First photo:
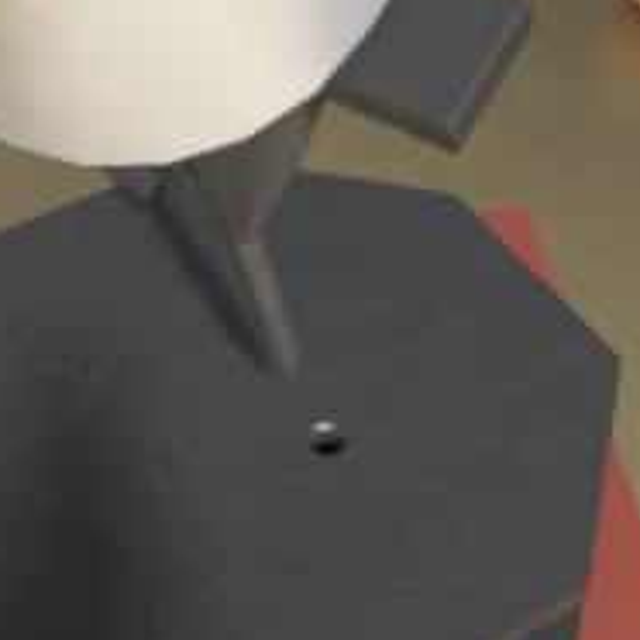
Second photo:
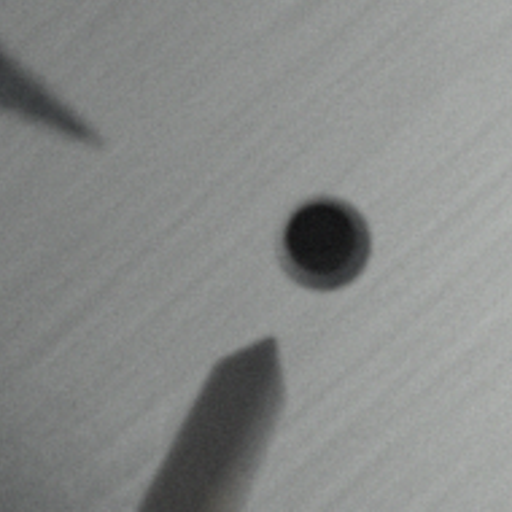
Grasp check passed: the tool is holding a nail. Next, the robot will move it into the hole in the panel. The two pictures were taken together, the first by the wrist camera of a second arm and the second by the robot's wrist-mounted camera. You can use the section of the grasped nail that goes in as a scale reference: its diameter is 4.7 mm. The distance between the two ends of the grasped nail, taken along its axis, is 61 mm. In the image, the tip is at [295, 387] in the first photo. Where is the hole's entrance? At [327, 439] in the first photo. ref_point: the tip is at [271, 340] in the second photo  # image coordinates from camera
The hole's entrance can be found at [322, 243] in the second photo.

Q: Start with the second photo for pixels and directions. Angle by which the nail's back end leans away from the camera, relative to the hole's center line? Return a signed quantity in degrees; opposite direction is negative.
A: -9
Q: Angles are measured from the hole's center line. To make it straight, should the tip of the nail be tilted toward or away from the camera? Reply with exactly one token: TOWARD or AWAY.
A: TOWARD
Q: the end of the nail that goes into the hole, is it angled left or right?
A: right
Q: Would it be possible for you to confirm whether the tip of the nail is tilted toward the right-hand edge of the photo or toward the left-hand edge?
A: It is tilted toward the right-hand edge.
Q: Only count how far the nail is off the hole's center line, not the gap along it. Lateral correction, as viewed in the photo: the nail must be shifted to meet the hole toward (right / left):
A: Right
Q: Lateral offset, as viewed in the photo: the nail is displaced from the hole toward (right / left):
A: Left
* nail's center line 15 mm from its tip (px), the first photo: [267, 306]
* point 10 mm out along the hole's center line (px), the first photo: [328, 395]
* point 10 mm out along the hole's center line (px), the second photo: [353, 316]
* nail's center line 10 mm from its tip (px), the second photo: [234, 420]
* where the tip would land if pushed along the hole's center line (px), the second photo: [248, 264]
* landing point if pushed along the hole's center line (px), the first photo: [294, 432]
